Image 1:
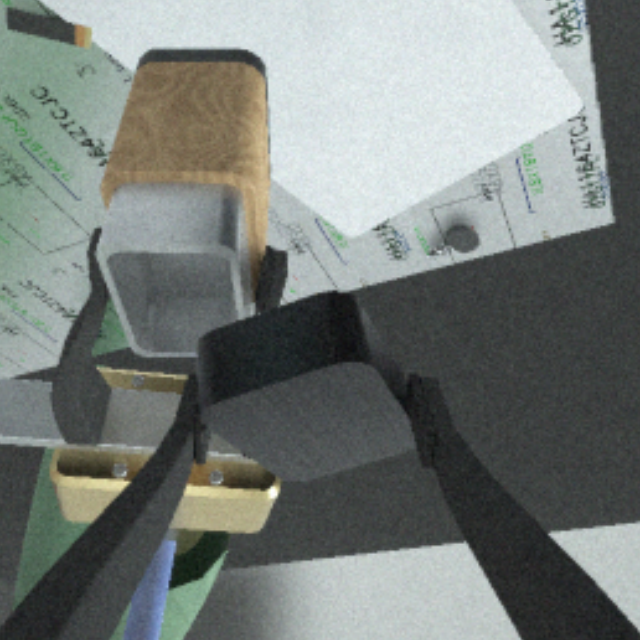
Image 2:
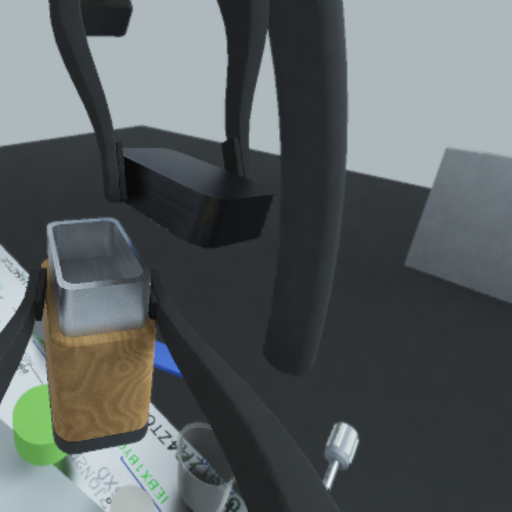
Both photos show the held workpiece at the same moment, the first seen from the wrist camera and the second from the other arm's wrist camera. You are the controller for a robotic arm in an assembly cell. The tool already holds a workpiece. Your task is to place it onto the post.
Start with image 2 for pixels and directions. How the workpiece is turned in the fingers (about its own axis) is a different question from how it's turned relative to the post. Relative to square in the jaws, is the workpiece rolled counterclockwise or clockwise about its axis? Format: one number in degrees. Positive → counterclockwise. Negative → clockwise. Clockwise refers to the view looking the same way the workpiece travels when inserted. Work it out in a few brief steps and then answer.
Across its leading end, its midline runs from (132, 183) to (237, 243)
Square in the fingers, that would run from (152, 184) to (212, 245)
So it's rolled about 22° counterclockwise
Final answer: +22

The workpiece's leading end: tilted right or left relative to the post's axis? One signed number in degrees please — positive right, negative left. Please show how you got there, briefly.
Leading end at (176, 209)
10 mm back along its center line: (183, 184)
If it were straight, that would be at (179, 183)
The difference has a component of 4.4 px right
At about 2.84 px/mm, that's 4.4 / 2.84 = 1.5 mm
Its back end leans asin(1.5 / 10) = 9° that way, so its leading end points left
Final answer: -9

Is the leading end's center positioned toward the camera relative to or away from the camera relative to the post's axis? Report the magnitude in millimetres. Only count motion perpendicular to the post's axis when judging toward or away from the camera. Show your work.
Image 2: leading end at (176, 209), post at (92, 247)
Image 1: leading end at (309, 364), post at (179, 307)
Let g be the gap along the axis, d the offset away from image 2's camera, and s the offset to the right in image 2
s ≈ 30.1 mm
In image 2 it looks 14.4 mm out along the axis: 0.86 g + 0.5 d - 0.07 s = 14.4
In image 1 it looks 8.8 mm out along the axis: 0.83 g - 0.55 d + 0.06 s = 8.8
Solving: g = 14.2 mm, d = 8.7 mm
Final answer: 8.7 mm away

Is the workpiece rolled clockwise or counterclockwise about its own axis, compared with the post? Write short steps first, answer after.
Across its leading end, its midline runs from (132, 183) to (237, 243)
Matched to the post, that would run from (151, 184) to (213, 245)
So it's rolled about 22° counterclockwise
Final answer: Counterclockwise

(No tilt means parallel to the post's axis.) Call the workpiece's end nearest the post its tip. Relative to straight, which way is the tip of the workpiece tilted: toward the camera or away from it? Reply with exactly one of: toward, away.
toward

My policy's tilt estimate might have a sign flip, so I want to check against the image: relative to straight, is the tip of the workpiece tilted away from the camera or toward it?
The tip is tilted toward the camera.

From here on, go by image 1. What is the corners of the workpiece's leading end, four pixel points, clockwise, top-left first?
(183, 338), (347, 281), (410, 384), (281, 424)

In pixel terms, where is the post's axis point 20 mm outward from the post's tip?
(167, 383)

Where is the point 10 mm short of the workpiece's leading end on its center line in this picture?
(316, 405)

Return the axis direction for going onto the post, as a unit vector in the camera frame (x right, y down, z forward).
[0.01, -0.75, 0.66]

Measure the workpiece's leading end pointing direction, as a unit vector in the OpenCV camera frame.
[-0.15, -0.75, 0.65]

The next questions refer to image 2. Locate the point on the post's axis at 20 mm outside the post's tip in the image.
(93, 197)

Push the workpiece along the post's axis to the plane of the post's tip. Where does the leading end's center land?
(173, 242)

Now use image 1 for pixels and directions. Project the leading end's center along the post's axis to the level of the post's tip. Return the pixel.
(309, 313)
